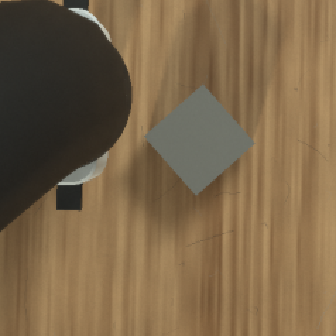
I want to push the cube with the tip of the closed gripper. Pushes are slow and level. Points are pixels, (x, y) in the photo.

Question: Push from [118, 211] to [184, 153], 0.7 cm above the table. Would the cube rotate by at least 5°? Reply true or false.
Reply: false
